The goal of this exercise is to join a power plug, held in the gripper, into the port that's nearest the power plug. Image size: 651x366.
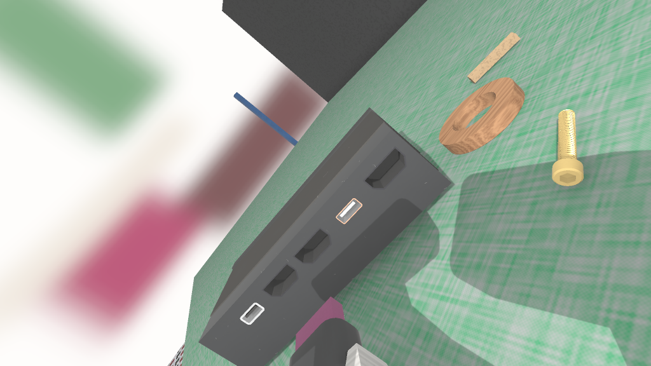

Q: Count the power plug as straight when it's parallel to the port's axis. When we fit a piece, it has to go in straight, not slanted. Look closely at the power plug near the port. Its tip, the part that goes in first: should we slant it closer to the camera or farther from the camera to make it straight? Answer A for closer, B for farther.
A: A

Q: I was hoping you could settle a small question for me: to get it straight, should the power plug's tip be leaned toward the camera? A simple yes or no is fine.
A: Yes

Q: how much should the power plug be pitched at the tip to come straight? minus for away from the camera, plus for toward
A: +5°

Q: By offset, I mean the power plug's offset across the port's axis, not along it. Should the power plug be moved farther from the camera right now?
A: No

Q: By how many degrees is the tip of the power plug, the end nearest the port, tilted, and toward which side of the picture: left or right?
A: 3° to the left

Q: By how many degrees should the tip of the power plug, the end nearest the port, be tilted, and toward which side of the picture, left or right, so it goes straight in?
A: 3° to the right

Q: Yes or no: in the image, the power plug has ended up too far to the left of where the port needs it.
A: No

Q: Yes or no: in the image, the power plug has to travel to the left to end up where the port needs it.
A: Yes
